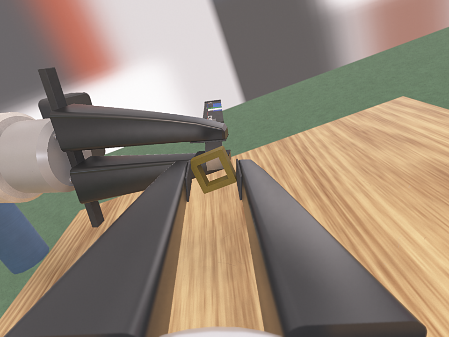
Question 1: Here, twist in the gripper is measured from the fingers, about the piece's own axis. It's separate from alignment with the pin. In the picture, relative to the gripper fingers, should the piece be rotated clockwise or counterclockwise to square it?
It should be rotated clockwise.
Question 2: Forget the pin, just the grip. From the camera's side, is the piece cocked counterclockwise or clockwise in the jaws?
counterclockwise
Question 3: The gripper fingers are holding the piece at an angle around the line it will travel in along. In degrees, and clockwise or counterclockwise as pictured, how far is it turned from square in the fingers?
23 degrees, counterclockwise
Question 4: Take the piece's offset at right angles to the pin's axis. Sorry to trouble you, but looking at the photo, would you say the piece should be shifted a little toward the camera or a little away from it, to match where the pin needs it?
toward
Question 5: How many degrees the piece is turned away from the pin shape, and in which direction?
18° counterclockwise
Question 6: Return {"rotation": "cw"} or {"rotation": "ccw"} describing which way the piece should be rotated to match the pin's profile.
{"rotation": "cw"}
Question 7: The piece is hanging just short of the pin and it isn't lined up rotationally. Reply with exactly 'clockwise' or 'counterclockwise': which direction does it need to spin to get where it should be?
clockwise
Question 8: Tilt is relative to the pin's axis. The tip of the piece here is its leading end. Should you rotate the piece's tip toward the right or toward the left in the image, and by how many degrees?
Toward the left, 9°
